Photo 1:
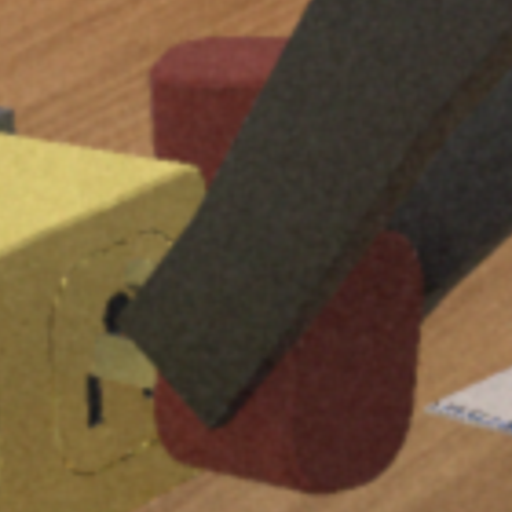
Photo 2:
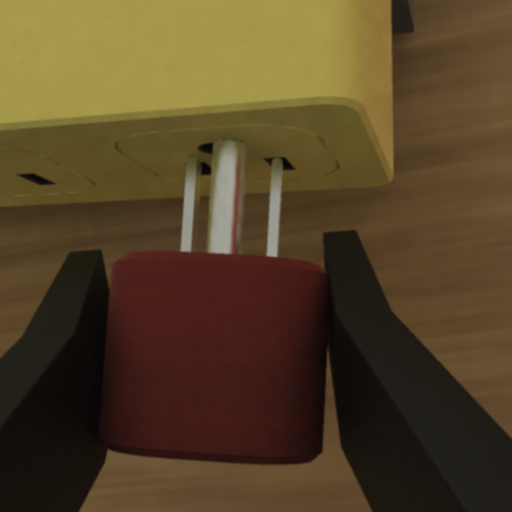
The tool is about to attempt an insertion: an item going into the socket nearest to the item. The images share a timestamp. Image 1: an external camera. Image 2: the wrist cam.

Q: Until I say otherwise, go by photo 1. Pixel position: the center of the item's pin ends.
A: (129, 313)

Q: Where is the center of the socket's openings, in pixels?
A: (120, 352)

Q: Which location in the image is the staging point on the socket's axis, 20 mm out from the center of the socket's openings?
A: (231, 373)

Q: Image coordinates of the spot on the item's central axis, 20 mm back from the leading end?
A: (235, 336)

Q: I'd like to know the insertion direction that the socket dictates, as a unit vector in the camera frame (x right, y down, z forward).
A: [-0.89, -0.10, 0.45]

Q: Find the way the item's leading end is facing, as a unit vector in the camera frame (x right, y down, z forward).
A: [-0.86, -0.11, 0.50]

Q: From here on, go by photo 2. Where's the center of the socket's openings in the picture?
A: (231, 158)

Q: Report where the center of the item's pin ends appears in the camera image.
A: (233, 152)

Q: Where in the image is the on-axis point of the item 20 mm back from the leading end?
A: (225, 288)

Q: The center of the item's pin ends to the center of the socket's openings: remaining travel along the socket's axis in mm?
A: 0.6 mm

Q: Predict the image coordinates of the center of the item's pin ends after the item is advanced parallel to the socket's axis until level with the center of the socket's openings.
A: (233, 148)

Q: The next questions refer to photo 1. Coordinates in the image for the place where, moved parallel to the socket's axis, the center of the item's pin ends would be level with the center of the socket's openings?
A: (126, 313)

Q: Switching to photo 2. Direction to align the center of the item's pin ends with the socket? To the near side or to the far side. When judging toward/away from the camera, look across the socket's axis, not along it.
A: far side

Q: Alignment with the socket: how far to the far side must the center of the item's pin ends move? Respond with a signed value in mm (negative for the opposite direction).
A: +5.7

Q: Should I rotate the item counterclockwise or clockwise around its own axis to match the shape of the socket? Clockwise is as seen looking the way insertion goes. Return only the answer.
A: counterclockwise

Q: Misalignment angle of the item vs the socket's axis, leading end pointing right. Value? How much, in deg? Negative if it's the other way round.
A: +3

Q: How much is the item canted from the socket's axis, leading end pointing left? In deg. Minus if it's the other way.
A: -3

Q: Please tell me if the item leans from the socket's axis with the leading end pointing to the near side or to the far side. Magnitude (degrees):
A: 1° to the near side

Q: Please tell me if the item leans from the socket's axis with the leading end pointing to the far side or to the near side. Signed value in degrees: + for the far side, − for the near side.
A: -1

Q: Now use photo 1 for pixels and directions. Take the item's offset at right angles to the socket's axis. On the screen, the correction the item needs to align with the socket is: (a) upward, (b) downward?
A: (b) downward

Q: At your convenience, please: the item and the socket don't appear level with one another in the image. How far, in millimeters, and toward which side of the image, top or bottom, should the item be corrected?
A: Toward the bottom, 5.6 mm
